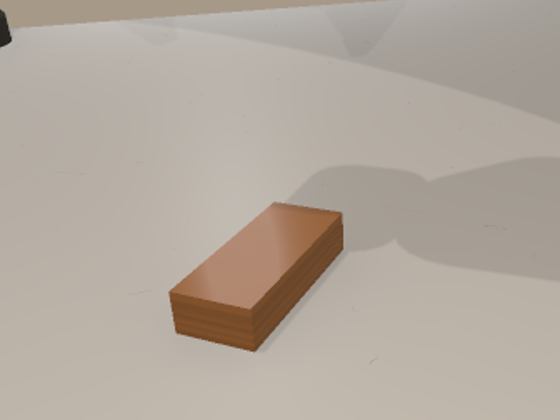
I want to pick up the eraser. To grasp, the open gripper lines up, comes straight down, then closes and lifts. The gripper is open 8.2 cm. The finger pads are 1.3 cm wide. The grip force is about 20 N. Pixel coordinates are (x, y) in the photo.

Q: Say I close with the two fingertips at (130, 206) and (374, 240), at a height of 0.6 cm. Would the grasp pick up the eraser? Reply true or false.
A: true
